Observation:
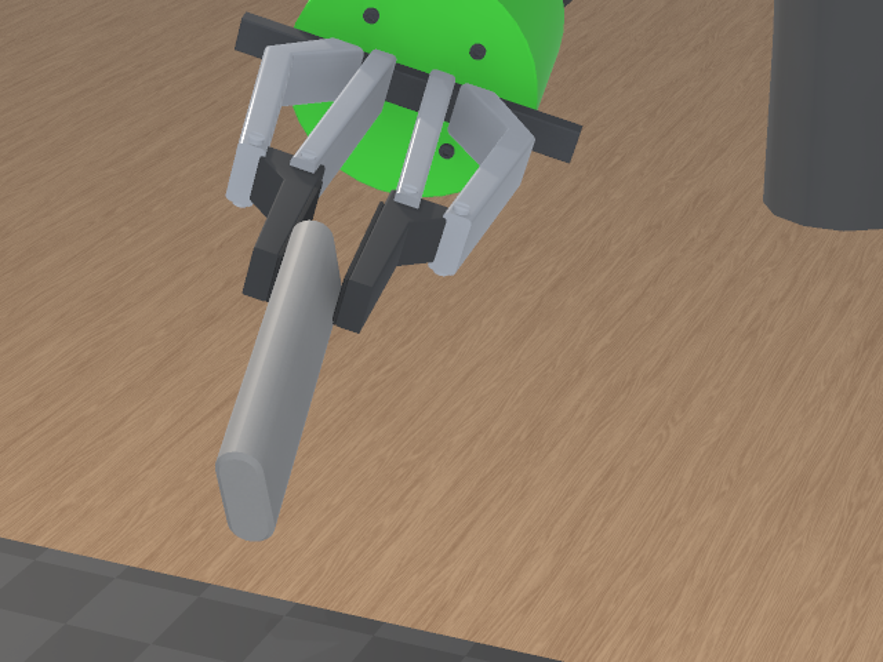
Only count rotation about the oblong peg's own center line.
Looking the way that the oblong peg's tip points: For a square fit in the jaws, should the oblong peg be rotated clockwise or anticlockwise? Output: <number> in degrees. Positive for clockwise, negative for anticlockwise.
-20
